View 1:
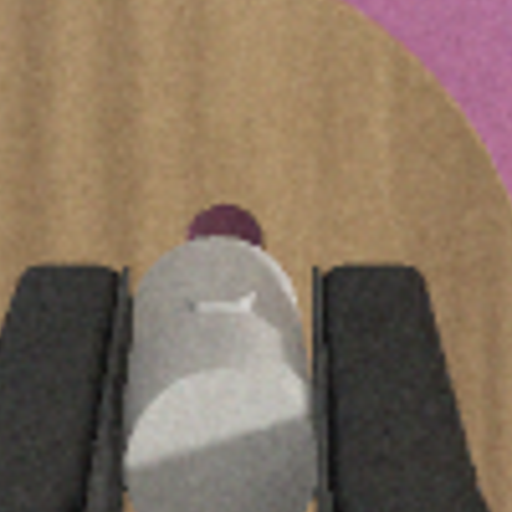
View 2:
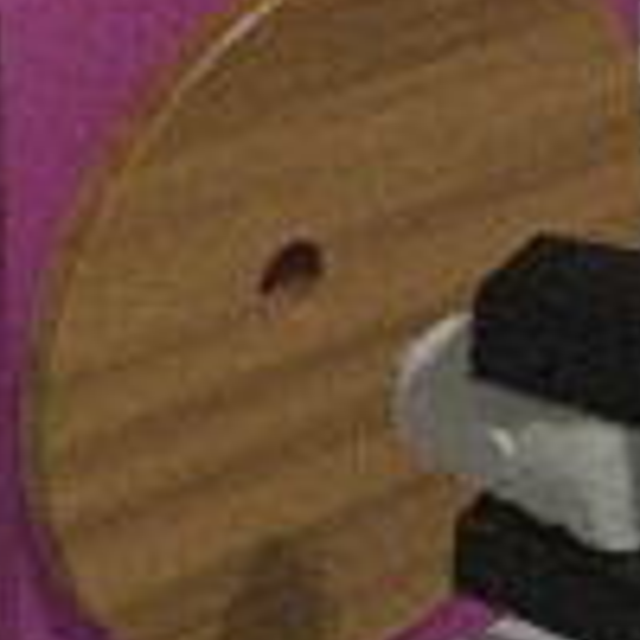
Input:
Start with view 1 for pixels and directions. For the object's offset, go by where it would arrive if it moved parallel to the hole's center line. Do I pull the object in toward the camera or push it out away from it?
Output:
Push it out away from the camera, 3 mm.
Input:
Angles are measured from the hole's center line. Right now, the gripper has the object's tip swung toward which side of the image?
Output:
Left
